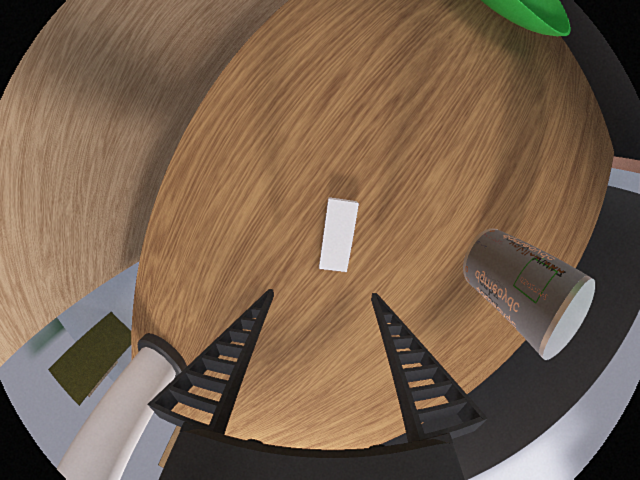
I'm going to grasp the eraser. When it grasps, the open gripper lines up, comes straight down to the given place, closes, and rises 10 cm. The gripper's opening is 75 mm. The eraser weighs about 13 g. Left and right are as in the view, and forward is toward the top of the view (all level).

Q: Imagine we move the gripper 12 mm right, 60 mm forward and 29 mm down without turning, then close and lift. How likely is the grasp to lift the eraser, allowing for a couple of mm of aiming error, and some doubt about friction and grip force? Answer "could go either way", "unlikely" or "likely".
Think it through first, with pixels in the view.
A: Open fingertips: (291, 208) and (384, 212)
Their height above the table: 4 mm
Way in: clear.
The fingers overlap it by 8 mm from their tips.
Width at the pads: 22 mm
Once gripped, the pads press on it head-on.
Weight: about 13 g
Center of mass: (337, 235), 20 mm horizontally from the middle of where it's gripped
The pads can hold that.
Answer: likely

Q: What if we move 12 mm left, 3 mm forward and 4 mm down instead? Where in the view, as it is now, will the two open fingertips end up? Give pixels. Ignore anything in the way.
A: (259, 286) and (355, 291)
